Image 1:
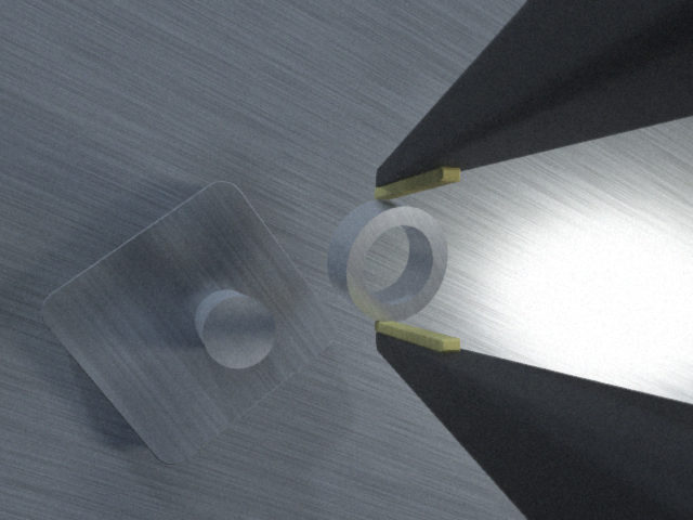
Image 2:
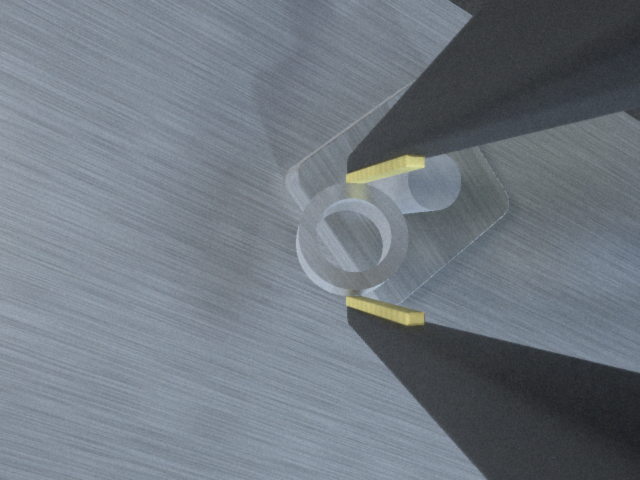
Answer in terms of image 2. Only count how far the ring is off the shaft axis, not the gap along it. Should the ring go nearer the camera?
No
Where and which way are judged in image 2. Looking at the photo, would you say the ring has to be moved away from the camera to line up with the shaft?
Yes
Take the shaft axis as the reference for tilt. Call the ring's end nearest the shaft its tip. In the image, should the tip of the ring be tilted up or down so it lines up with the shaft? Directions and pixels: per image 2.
up
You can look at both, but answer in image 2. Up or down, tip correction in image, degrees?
Up 16°
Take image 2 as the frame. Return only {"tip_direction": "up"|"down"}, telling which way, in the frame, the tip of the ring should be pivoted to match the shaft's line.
{"tip_direction": "up"}
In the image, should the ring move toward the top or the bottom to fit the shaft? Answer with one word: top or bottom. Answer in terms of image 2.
top
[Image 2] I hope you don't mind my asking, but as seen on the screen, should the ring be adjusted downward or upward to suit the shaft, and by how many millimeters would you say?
Upward, 15 mm
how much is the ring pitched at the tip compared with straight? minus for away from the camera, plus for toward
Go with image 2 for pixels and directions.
-9°
